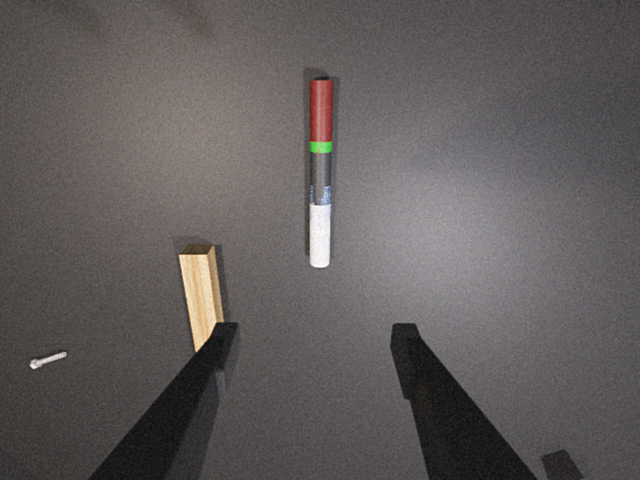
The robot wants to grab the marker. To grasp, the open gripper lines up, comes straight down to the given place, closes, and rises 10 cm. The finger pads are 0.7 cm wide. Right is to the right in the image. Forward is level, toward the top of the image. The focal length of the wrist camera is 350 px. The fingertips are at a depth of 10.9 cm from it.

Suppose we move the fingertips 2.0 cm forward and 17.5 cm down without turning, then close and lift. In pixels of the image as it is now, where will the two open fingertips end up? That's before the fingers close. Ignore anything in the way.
[285, 159] and [348, 160]

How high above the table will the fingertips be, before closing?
0.7 cm

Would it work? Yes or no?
Yes

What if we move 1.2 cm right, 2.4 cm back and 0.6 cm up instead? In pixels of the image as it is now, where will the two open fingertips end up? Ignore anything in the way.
[281, 407] and [425, 407]

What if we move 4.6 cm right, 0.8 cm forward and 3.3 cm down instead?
[373, 261] and [493, 262]

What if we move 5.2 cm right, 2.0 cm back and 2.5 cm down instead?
[388, 332] and [504, 333]

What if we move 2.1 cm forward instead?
[233, 276] and [396, 278]

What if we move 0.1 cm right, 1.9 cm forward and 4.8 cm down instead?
[262, 221] and [375, 222]

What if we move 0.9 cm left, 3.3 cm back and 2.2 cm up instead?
[204, 474] and [364, 474]

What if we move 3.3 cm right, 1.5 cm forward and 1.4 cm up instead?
[351, 322] and [532, 323]

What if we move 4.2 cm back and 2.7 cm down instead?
[262, 371] and [370, 372]
